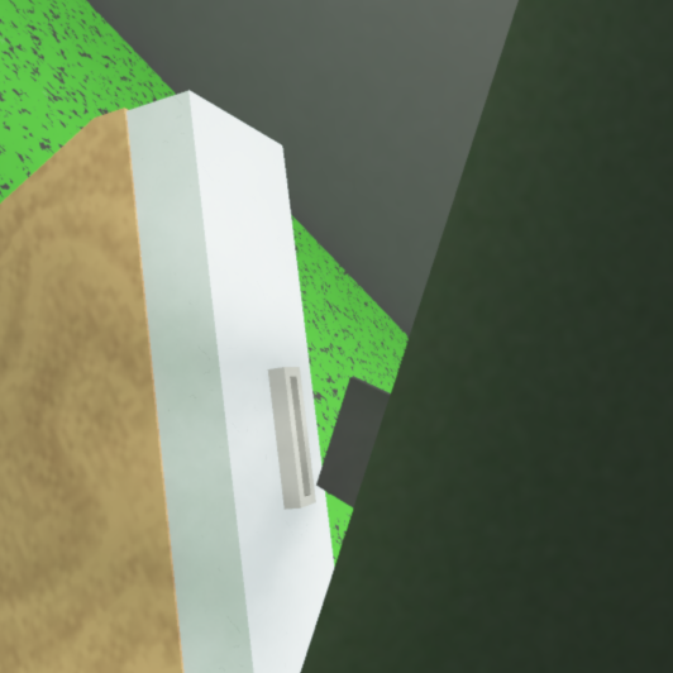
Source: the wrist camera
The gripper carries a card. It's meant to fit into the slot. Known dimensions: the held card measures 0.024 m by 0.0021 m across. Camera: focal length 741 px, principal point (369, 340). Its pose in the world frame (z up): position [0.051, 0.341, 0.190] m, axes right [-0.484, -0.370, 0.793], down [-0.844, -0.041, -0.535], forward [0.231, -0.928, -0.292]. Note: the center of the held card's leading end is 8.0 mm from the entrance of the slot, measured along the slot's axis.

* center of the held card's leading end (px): (335, 431)
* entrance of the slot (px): (300, 435)
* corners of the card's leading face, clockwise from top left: (349, 376), (355, 376), (321, 484), (315, 485)
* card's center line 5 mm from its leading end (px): (353, 440)
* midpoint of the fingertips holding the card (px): (400, 460)
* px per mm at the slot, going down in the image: 4.8
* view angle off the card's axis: 56°
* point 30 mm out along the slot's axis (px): (436, 418)
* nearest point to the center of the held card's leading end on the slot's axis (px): (335, 431)
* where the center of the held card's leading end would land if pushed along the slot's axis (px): (300, 435)
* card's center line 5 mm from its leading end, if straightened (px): (357, 428)

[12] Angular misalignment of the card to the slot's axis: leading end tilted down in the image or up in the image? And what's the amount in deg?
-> up, 29°

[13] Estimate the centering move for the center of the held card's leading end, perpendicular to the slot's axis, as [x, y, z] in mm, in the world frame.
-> [0.0, 0.2, 0.0]

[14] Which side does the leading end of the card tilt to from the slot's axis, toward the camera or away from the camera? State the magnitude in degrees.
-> away, 15°

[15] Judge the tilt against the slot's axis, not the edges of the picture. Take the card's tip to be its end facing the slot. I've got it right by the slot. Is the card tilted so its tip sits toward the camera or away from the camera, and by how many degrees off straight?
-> Tip away from the camera, 15°

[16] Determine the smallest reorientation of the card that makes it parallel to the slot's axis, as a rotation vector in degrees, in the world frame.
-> [13, 29, 6]

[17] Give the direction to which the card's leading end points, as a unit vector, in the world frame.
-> [0.77, -0.24, -0.59]
